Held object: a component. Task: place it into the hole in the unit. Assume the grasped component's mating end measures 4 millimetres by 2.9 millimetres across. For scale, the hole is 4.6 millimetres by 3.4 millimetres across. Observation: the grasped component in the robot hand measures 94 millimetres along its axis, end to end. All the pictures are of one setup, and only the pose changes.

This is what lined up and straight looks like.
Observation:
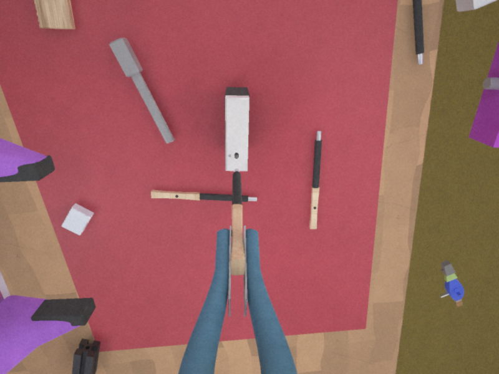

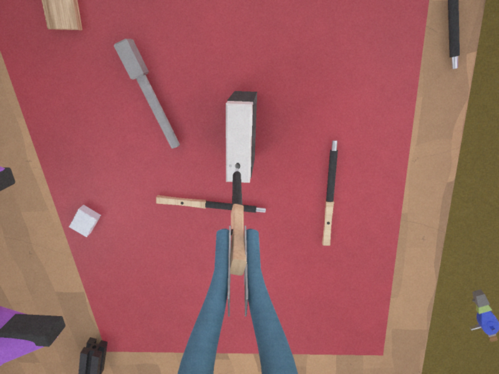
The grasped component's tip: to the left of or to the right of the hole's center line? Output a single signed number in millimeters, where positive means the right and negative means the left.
0
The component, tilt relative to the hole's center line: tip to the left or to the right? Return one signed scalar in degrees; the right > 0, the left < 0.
-6
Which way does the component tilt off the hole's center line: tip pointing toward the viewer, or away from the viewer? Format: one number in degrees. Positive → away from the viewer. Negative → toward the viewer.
2
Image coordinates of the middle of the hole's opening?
(237, 166)
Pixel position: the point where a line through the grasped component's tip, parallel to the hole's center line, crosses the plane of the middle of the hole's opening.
(238, 164)
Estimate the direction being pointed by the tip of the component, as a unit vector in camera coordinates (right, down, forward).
[-0.04, -0.41, 0.91]
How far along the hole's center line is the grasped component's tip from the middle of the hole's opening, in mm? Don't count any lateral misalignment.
11 mm

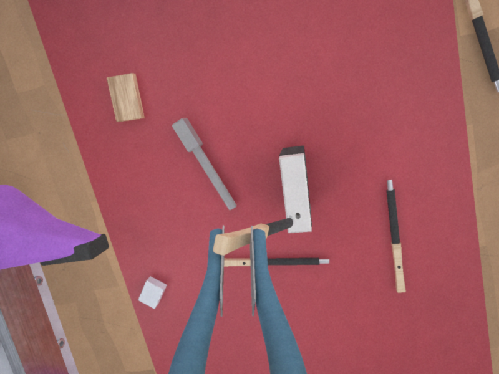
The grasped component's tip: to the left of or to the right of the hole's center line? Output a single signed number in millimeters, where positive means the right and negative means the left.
-3
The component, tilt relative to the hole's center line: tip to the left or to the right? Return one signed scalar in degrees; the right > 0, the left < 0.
15
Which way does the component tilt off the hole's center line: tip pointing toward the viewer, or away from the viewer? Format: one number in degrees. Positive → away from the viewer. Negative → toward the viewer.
13
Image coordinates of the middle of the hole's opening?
(297, 216)
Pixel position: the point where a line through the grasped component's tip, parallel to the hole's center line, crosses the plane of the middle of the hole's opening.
(293, 214)
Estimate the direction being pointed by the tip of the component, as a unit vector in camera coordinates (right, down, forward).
[0.39, 0.01, 0.92]
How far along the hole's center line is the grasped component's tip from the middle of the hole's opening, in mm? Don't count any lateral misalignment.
14 mm

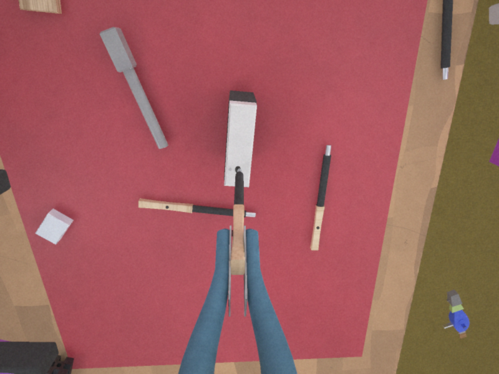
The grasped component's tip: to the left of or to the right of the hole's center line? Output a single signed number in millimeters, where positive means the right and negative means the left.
1
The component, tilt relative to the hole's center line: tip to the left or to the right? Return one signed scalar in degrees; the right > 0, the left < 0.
1
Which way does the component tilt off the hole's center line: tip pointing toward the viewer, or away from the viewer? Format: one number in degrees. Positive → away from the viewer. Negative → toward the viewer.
0
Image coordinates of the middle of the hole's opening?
(237, 169)
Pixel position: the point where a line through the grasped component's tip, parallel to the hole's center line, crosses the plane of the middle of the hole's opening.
(239, 171)
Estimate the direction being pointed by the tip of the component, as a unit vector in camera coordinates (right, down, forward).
[-0.02, -0.40, 0.91]
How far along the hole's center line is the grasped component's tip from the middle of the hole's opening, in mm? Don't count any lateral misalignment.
0 mm

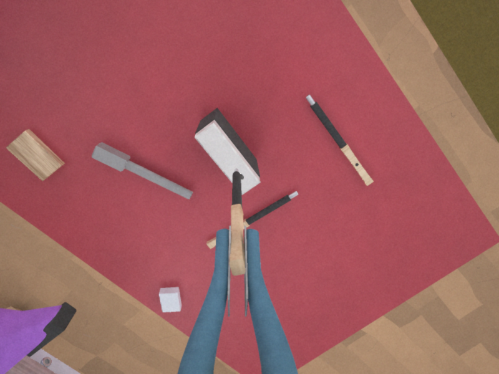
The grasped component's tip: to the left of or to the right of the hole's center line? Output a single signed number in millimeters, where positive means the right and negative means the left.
-3
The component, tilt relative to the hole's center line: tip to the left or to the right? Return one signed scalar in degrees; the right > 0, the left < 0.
0
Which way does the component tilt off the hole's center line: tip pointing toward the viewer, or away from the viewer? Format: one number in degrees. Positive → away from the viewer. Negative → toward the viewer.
0
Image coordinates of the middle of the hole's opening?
(240, 176)
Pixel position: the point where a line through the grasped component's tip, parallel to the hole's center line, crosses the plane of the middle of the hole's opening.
(236, 162)
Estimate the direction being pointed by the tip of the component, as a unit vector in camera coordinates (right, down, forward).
[-0.04, -0.41, 0.91]
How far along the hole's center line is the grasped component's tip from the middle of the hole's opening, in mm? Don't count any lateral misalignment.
16 mm

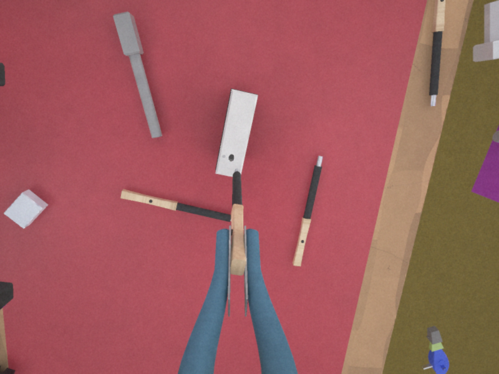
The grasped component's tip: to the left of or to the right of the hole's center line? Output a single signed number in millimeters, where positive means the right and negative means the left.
3
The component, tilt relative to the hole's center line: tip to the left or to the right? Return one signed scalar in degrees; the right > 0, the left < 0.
1
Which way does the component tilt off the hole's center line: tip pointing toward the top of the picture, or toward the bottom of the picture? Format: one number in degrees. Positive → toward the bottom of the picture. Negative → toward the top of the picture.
-8
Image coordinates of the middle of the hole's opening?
(231, 157)
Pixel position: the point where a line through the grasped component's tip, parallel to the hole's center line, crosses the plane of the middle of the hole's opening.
(236, 170)
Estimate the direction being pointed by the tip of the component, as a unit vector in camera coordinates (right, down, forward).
[-0.04, -0.41, 0.91]
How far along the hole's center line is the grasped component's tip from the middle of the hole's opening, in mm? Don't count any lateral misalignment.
Can't tell exactly from nearly end-on: probably 0 to 9 mm. A side view would help.

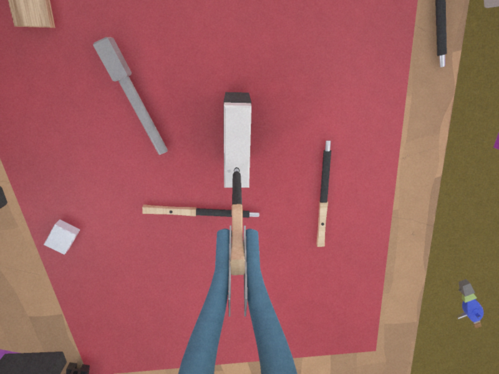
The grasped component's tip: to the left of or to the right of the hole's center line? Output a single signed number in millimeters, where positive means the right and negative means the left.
0
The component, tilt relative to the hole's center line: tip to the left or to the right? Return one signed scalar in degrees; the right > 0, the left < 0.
0
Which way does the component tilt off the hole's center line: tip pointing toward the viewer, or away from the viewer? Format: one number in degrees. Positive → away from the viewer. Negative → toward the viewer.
0
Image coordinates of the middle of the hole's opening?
(236, 170)
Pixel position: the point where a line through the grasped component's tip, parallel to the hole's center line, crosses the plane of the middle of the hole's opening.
(236, 170)
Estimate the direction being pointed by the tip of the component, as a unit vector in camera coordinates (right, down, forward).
[-0.04, -0.41, 0.91]
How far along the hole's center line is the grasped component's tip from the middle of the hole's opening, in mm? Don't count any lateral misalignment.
0 mm

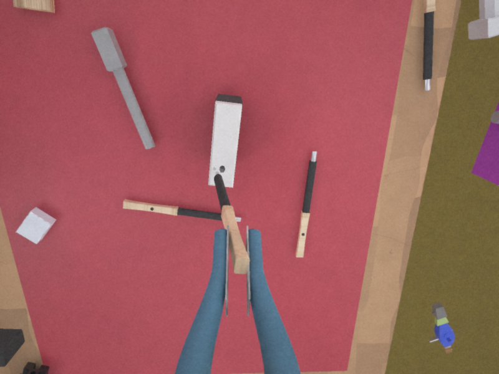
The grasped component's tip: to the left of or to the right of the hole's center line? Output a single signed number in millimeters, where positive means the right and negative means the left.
-3
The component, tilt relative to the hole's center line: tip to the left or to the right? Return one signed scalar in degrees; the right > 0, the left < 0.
-8
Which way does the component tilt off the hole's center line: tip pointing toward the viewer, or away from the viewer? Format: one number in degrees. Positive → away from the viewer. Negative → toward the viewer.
-1
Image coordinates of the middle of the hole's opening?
(222, 169)
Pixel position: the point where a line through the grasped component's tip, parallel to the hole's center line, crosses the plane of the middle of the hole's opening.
(216, 172)
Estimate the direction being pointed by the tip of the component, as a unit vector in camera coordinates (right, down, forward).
[-0.18, -0.38, 0.91]
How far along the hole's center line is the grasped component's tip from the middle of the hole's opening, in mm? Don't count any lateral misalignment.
2 mm
